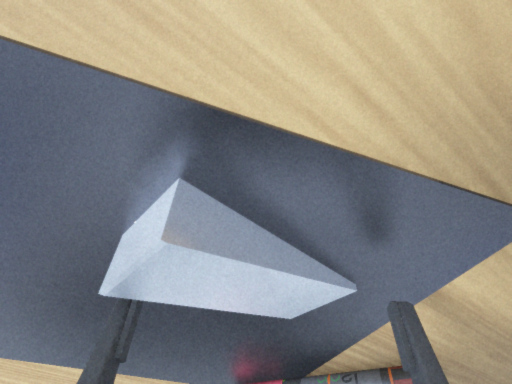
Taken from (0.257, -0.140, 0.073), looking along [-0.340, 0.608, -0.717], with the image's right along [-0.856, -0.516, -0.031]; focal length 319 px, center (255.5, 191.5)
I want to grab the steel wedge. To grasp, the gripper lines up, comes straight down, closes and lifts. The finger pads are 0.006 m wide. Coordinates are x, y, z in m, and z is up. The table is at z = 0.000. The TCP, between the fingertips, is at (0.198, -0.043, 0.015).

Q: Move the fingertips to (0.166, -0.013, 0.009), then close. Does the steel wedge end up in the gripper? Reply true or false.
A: false
